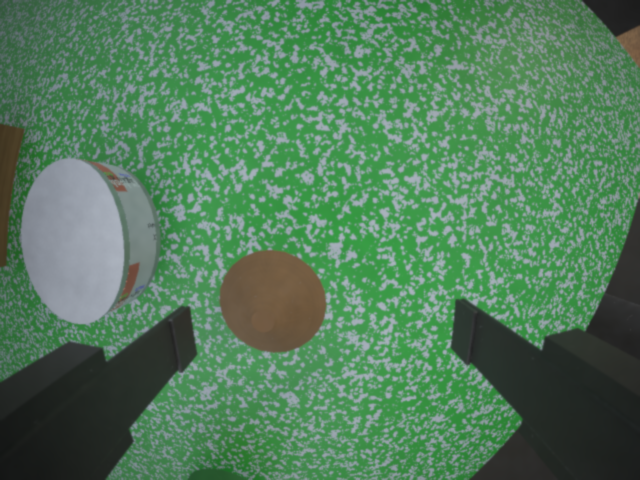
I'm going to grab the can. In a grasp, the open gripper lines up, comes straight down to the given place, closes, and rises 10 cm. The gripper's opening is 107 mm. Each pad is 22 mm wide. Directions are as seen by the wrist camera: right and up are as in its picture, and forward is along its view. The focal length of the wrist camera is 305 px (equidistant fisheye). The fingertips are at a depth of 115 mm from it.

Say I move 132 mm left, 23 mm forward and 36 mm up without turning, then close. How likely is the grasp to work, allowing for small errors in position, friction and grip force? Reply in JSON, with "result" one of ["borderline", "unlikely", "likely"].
{"result": "likely"}
